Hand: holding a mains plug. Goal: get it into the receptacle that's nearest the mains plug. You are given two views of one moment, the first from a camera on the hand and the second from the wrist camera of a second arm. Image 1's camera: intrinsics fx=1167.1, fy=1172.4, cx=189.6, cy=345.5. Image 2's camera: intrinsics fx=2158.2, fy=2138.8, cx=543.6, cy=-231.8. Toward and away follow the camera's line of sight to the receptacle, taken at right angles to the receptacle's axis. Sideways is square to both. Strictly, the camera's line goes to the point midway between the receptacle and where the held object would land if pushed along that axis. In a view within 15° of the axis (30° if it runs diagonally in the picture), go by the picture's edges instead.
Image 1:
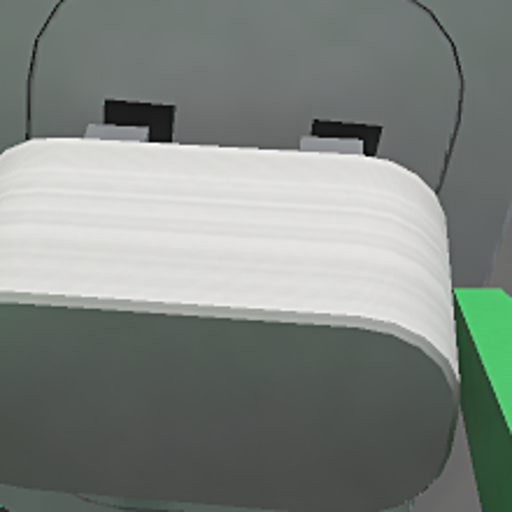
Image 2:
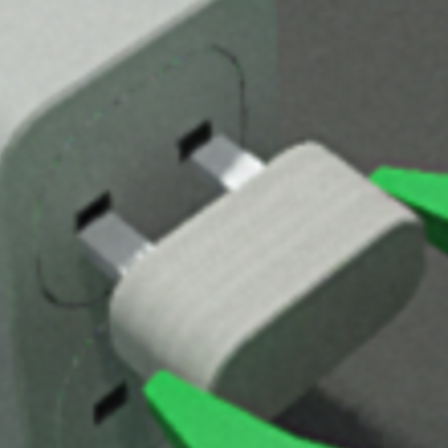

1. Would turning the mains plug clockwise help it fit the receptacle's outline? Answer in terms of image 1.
Yes.
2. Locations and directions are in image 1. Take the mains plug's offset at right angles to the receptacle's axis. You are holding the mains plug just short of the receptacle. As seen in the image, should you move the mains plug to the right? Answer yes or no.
Yes
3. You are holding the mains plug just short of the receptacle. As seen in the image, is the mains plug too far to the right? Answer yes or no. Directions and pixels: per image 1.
No
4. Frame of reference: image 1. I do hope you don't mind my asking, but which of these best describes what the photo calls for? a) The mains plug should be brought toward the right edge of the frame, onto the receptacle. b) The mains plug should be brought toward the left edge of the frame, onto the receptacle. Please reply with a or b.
a
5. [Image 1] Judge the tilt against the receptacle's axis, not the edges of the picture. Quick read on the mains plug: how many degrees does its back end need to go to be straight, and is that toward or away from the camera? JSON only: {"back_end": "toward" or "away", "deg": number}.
{"back_end": "toward", "deg": 2.1}
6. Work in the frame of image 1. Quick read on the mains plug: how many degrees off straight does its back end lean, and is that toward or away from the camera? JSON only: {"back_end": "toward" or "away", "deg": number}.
{"back_end": "away", "deg": 2.1}
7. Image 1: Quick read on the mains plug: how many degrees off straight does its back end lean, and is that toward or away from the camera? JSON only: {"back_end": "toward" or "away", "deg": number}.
{"back_end": "away", "deg": 2.1}
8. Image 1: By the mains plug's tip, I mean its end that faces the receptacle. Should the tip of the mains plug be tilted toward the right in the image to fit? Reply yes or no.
no
